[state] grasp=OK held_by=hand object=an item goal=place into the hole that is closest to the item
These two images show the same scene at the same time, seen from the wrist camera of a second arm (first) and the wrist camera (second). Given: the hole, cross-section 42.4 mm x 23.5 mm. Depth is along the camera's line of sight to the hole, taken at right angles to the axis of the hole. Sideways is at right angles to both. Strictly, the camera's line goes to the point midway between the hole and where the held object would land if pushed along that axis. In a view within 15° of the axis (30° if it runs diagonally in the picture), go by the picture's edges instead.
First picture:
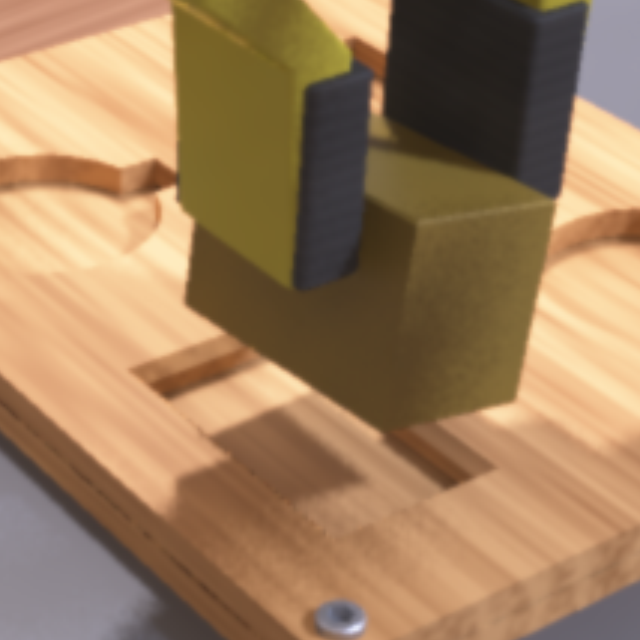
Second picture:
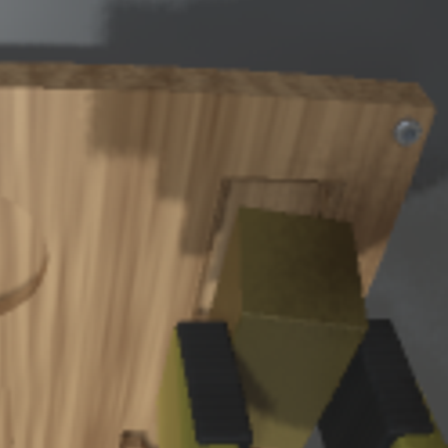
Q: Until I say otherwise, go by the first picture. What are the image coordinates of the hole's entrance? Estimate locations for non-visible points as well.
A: (306, 417)
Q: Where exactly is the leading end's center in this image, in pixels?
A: (344, 354)
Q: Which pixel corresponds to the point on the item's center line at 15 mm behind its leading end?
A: (362, 246)
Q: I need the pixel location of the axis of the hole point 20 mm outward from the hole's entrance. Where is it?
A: (314, 288)
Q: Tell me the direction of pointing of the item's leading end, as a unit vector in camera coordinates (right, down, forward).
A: [-0.11, 0.86, 0.50]
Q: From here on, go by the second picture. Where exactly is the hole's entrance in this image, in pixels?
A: (263, 262)
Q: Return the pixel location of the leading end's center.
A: (271, 284)
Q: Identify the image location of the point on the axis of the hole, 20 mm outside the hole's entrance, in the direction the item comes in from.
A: (283, 328)
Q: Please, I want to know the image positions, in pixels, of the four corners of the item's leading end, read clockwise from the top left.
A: (240, 206), (348, 221), (295, 350), (203, 338)
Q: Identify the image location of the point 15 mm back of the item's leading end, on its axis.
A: (273, 341)
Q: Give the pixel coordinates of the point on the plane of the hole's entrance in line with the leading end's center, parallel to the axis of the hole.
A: (259, 247)
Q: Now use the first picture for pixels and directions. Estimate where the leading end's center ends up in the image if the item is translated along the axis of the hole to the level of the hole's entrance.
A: (339, 428)
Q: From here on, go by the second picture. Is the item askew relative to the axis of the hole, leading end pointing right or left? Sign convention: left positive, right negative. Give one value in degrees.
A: -11
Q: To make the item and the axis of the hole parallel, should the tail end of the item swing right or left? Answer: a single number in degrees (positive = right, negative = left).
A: 11
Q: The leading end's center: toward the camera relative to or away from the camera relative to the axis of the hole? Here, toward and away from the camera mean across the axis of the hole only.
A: Toward
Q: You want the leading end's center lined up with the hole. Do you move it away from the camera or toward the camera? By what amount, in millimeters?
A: 4.9 mm away
